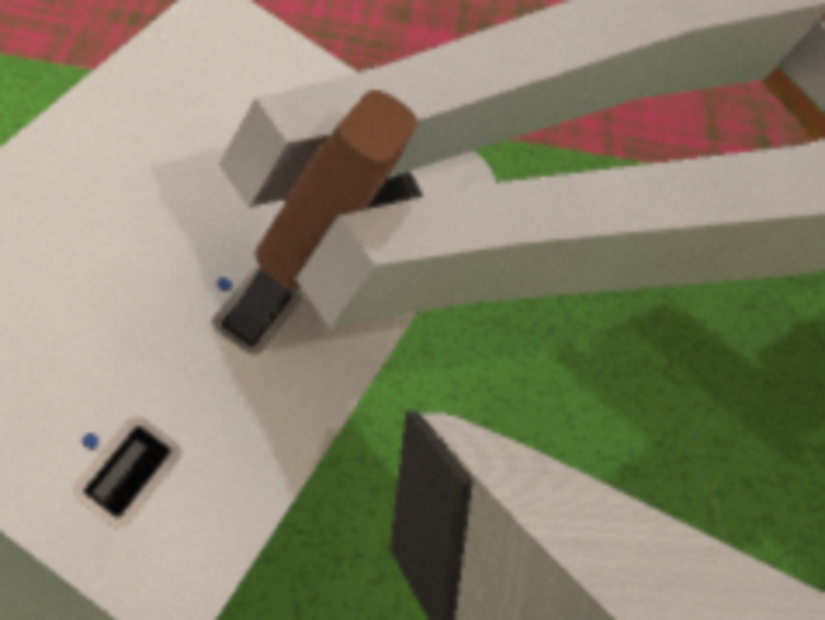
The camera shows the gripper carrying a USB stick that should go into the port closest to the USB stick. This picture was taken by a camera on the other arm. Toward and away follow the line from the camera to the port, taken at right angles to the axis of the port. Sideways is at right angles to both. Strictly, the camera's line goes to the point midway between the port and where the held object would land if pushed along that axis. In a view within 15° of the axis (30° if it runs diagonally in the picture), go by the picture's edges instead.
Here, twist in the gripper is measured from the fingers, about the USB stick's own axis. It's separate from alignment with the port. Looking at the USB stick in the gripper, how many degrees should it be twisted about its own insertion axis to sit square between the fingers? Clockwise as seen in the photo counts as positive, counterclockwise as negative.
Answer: 29°
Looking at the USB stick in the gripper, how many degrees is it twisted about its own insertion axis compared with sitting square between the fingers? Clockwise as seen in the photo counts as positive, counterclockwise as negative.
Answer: -29°
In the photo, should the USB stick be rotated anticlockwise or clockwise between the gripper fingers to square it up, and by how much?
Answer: It should be rotated 29° clockwise between the fingers.
